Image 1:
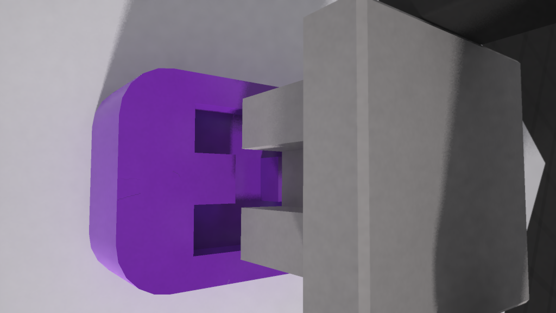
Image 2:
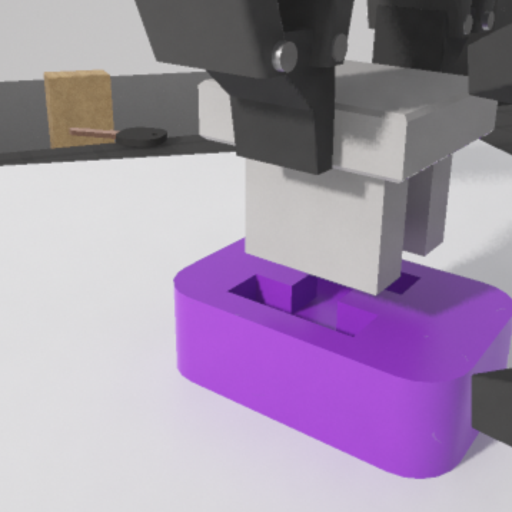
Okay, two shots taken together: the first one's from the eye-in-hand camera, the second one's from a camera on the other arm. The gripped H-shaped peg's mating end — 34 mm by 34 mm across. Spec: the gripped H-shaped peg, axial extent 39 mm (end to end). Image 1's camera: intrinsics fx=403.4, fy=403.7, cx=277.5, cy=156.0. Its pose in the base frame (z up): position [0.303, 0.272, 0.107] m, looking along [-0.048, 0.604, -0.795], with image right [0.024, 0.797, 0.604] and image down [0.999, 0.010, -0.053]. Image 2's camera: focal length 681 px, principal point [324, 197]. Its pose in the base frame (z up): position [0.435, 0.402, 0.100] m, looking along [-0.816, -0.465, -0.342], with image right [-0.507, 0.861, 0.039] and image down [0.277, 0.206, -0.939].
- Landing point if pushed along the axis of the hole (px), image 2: [345, 290]
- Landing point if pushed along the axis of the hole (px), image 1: [274, 179]
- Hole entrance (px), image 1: [257, 179]
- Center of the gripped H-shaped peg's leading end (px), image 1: [302, 179]
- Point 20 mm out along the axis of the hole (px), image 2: [330, 207]
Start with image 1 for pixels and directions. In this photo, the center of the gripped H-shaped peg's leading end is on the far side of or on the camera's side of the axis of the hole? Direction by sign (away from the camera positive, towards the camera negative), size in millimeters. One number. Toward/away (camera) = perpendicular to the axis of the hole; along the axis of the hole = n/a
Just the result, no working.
5
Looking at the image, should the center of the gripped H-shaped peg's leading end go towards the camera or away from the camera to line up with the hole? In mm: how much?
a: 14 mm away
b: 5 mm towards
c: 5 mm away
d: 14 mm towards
b
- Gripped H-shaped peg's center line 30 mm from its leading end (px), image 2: [354, 122]
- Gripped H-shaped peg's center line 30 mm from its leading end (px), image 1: [412, 177]
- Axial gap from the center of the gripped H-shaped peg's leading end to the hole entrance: 11 mm
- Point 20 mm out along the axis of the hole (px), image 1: [310, 178]
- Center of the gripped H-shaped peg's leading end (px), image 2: [347, 247]
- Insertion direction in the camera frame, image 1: [-0.60, 0.05, 0.80]
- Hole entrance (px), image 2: [327, 284]
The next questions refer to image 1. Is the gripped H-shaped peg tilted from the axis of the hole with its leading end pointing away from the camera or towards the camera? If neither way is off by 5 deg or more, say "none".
none
